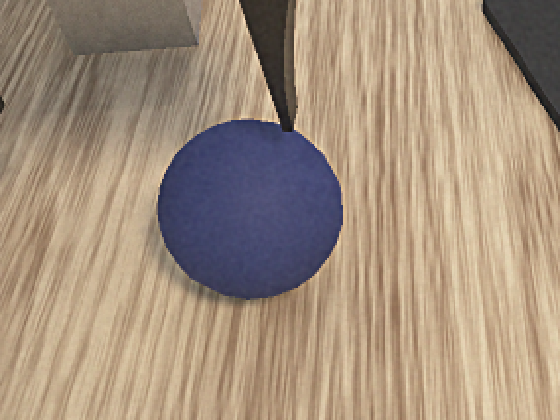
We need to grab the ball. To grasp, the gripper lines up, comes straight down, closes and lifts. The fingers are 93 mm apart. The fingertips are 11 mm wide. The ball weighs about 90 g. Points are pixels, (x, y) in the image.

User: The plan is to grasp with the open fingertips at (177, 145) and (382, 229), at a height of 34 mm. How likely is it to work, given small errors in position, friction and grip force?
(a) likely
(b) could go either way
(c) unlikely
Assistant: a
